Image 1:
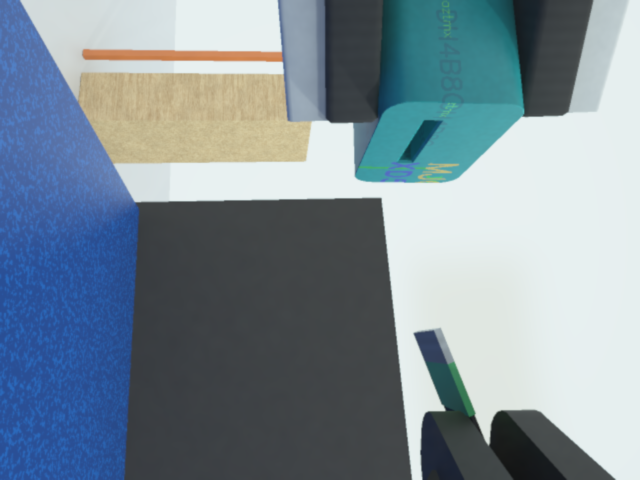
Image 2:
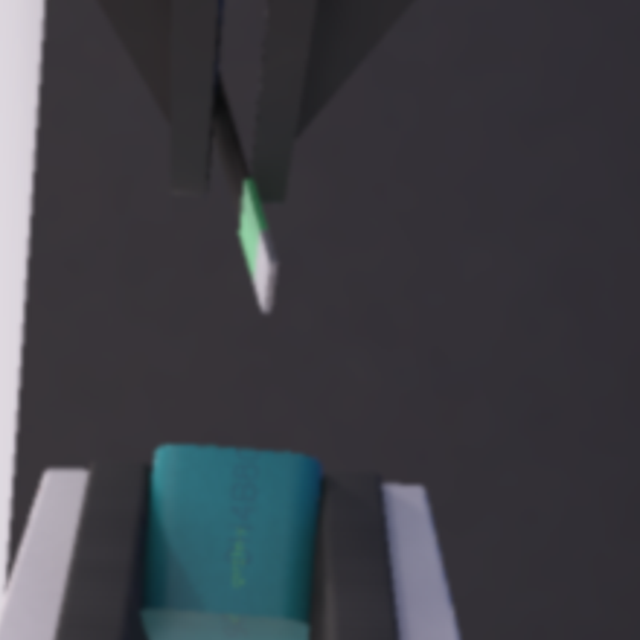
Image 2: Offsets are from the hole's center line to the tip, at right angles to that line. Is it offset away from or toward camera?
Away

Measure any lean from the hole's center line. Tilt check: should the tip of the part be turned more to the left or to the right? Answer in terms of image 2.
left

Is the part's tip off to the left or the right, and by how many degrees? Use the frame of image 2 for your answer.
The right, 20°

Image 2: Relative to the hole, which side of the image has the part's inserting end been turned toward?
Right

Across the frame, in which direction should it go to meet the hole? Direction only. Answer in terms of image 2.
right

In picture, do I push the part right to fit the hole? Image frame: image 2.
Yes
